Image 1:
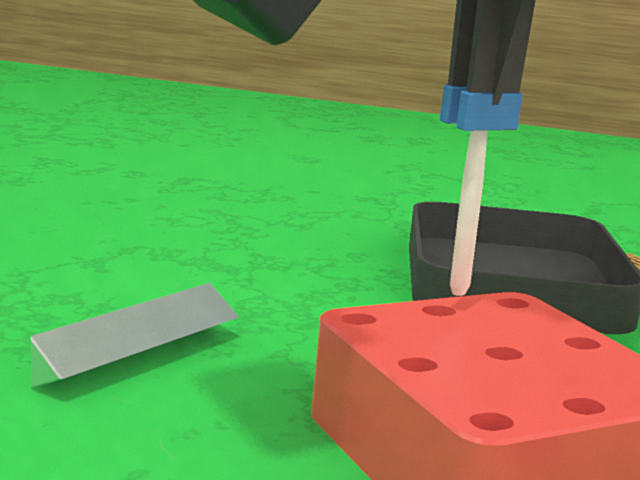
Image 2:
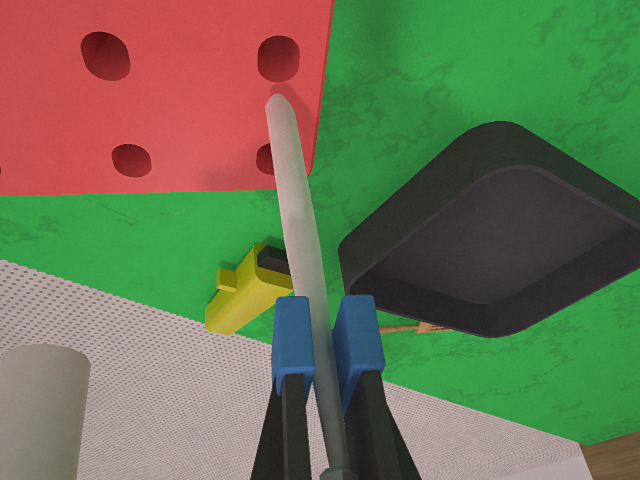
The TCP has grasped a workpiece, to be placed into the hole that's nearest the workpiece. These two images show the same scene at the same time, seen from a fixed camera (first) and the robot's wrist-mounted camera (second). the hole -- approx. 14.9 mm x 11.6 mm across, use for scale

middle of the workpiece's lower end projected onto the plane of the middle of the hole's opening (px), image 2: (276, 86)
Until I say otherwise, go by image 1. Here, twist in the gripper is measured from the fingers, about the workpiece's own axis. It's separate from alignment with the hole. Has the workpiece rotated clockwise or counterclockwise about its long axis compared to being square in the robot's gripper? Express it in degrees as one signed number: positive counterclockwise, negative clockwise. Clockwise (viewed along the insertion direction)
28.5
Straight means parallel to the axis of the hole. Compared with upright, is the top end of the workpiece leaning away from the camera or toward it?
away
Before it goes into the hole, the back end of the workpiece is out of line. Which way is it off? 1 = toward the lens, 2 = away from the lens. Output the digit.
2
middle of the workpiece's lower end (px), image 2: (278, 101)
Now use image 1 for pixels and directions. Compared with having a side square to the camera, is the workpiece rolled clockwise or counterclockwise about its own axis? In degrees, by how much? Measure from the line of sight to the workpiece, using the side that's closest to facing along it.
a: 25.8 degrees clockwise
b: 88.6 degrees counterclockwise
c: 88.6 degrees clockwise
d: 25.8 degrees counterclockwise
a
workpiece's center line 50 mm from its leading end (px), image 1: (473, 175)
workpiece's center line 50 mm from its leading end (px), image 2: (303, 247)
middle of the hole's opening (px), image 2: (278, 59)
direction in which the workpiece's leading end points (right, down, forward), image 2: [-0.15, -0.81, 0.57]
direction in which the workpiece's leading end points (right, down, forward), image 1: [-0.08, 0.96, 0.25]
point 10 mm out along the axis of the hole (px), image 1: (441, 288)
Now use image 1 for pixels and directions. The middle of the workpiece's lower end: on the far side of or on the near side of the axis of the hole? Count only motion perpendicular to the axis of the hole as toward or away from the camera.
far side
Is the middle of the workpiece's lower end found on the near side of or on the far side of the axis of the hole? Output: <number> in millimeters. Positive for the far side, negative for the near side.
5
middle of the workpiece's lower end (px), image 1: (458, 293)
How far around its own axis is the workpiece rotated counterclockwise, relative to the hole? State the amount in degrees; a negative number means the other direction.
28.1
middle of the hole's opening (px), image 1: (439, 310)
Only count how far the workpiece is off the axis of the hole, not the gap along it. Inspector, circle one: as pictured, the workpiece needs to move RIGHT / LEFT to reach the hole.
Left
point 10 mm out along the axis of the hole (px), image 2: (281, 82)
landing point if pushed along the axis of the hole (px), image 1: (456, 309)
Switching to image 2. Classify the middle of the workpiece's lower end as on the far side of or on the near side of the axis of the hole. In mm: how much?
far side, 9 mm
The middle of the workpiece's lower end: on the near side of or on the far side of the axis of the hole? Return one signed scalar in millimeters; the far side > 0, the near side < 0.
9
